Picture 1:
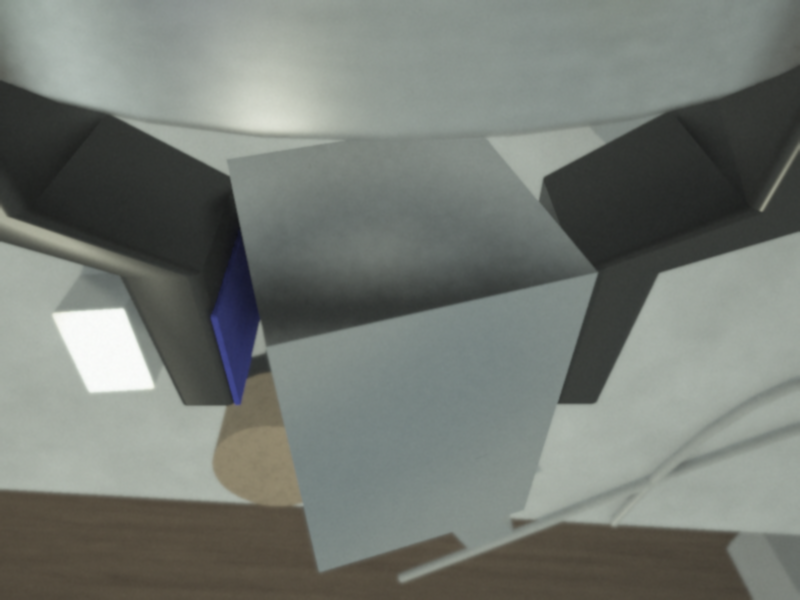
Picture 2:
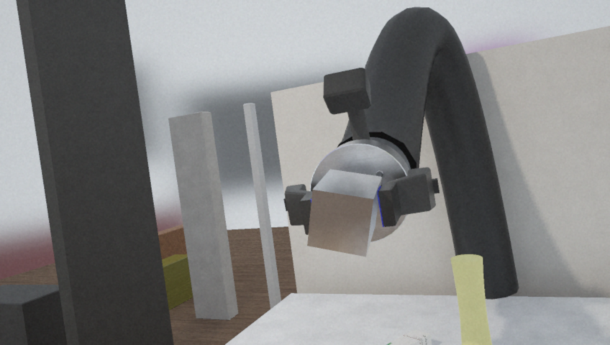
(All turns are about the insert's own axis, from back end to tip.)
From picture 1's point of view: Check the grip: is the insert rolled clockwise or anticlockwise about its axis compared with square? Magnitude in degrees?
anticlockwise, 16.7°

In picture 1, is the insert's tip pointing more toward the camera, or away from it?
away

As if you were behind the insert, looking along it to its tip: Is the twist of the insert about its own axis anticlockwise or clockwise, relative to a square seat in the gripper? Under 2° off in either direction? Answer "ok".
anticlockwise
